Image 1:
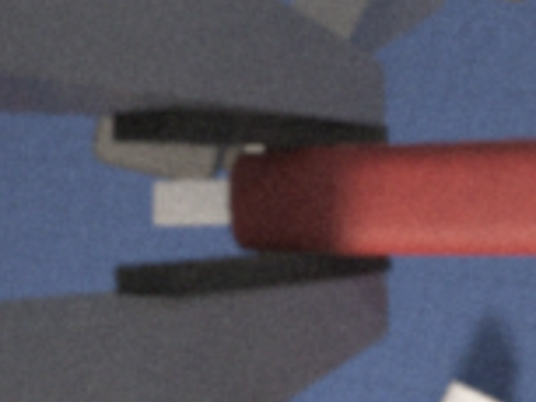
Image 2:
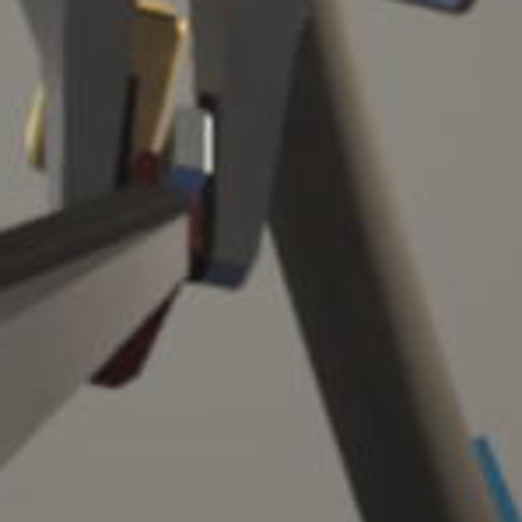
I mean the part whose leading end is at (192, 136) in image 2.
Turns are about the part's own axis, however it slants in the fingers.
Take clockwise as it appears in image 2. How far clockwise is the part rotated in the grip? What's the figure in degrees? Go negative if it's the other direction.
0

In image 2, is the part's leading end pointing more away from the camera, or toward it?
toward
